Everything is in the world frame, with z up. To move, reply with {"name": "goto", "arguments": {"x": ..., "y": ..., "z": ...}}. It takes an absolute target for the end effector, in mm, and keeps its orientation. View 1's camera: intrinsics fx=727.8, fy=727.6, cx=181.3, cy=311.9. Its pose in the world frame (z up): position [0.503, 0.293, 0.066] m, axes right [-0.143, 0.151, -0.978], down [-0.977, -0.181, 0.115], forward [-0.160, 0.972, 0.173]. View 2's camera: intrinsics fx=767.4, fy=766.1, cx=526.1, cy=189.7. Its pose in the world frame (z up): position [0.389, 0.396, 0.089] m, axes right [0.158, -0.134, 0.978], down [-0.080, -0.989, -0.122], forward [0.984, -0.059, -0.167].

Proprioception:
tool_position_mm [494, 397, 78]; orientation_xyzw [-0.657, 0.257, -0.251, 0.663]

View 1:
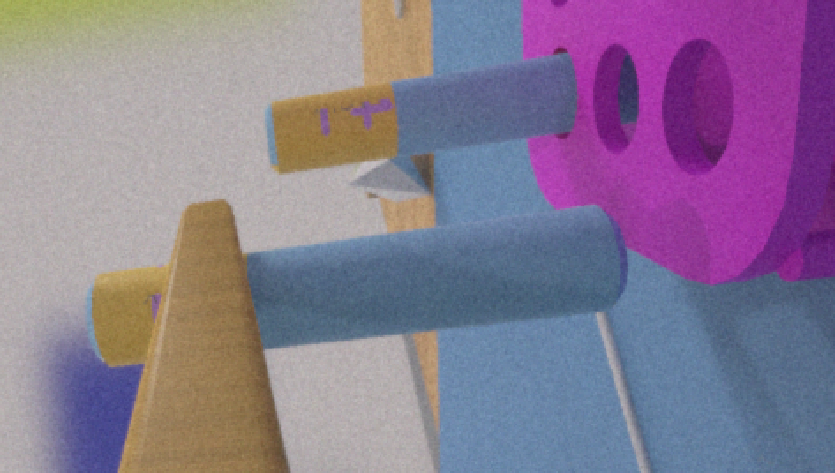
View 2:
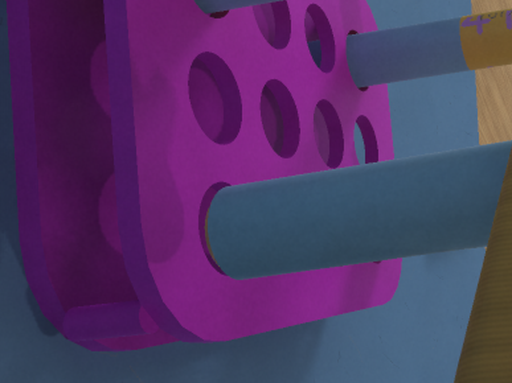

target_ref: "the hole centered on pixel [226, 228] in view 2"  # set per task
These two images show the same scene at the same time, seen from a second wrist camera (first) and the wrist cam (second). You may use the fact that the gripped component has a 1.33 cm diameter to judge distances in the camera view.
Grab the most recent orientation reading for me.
[-0.657, 0.257, -0.251, 0.663]
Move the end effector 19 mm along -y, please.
{"name": "goto", "arguments": {"x": 494, "y": 378, "z": 78}}
